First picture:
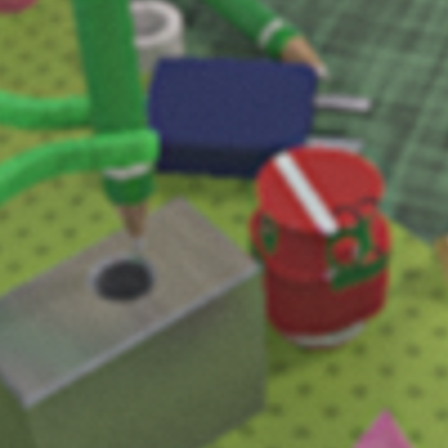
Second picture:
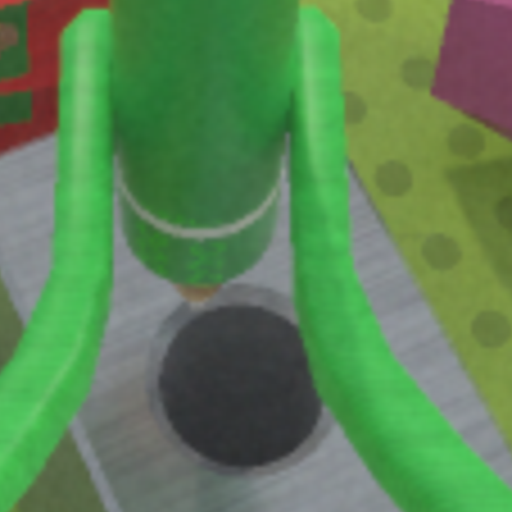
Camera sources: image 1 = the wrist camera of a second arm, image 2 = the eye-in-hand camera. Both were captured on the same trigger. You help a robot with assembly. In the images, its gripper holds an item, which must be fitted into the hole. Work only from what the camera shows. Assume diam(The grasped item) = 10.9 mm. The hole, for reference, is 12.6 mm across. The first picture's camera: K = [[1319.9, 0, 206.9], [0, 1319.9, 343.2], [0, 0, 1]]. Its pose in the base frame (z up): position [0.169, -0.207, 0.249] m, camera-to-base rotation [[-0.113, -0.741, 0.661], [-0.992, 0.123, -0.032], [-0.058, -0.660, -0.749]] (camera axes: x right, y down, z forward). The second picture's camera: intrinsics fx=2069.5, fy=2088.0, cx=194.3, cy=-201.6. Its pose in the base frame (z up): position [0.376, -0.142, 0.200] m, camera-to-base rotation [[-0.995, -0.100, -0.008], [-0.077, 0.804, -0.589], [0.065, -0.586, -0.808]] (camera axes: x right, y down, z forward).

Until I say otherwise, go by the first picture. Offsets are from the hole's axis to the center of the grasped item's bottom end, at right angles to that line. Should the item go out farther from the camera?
No
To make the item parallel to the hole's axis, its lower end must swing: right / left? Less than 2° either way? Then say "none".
none
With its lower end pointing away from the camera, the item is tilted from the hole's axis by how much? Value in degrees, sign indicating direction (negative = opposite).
-3
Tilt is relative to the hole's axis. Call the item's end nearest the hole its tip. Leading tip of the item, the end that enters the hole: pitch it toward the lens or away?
Away
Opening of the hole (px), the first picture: (123, 277)
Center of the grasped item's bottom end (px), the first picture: (139, 249)
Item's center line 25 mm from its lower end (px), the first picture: (124, 155)
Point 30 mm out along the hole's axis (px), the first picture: (106, 170)
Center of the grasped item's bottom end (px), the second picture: (196, 302)
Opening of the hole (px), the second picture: (243, 378)
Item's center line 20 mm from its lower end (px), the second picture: (199, 187)
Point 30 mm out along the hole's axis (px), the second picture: (283, 206)
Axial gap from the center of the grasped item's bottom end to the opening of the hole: 3.5 mm
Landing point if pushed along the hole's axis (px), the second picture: (193, 320)
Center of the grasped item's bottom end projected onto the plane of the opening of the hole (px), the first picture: (140, 261)
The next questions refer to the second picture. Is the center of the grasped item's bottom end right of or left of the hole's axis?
Left
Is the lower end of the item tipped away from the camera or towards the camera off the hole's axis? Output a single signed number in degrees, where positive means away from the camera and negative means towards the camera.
1
